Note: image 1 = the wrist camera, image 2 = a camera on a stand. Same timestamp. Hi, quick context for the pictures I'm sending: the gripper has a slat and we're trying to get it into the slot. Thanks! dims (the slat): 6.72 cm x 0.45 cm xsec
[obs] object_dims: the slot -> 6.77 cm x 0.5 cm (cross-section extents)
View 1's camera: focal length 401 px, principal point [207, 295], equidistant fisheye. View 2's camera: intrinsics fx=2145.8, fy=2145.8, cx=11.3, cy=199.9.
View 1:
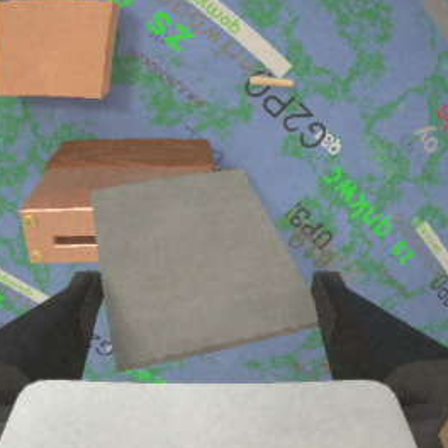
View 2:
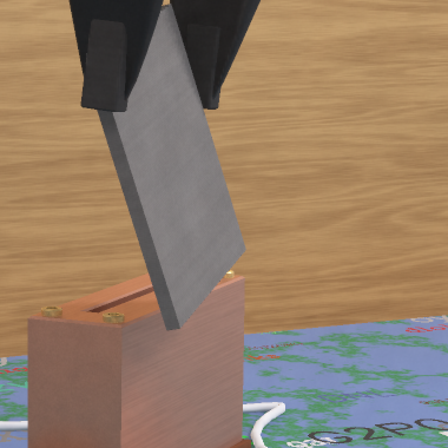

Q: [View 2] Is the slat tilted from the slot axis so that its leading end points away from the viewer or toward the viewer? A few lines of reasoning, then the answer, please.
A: If it were straight, the slat would be seen about 80° from end-on
It's seen about 74° from end-on
Its back end leans 80 - 74 = 6° toward the viewer, so its leading end points away from the viewer
Answer: Away

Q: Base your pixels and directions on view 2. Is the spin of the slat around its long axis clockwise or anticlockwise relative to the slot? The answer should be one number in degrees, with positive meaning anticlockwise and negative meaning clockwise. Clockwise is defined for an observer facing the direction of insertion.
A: 3

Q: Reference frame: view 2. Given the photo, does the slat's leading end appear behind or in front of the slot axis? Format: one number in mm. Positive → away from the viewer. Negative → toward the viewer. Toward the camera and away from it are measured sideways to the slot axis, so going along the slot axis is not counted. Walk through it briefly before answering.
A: View 2: leading end at [208, 288], slot at [135, 294]
View 1: leading end at [167, 181], slot at [119, 240]
Let g be the gap along the axis, d the offset away from view 2's camera, and s the offset to the right in view 2
s ≈ 22.9 mm
In view 2 it looks 1.9 mm out along the axis: 0.98 g + 0.18 d = 1.9
In view 1 it looks 15.0 mm across the axis (right is positive): -0.8 d - 0.59 s = 15.0
Solving: g = 8.5 mm, d = -35.6 mm
Answer: -35.6

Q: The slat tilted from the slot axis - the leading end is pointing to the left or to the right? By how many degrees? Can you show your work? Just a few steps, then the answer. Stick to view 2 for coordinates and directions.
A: Leading end at [208, 288]
50 mm back along its center line: [161, 136]
If it were straight, that would be at [210, 127]
The difference has a component of 49.5 px to the left
At about 3.31 px/mm, that's 49.5 / 3.31 = 15.0 mm
Its back end leans asin(15.0 / 50) = 17° that way, so its leading end points to the right
Answer: Right, 17°
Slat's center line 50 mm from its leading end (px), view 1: [197, 265]
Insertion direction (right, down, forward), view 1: [-0.08, -0.63, 0.78]
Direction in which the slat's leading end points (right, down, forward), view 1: [-0.27, -0.78, 0.57]
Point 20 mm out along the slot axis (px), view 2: [136, 233]
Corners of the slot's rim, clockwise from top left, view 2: [83, 310], [170, 277], [183, 279], [97, 312]
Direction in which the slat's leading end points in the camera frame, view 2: [0.30, 0.93, 0.21]
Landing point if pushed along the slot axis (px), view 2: [207, 316]
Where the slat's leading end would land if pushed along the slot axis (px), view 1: [167, 174]

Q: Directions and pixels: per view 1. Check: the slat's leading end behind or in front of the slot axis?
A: In front

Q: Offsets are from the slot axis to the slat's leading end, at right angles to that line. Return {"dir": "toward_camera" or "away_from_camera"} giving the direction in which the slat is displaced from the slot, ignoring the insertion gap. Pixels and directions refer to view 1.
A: {"dir": "toward_camera"}
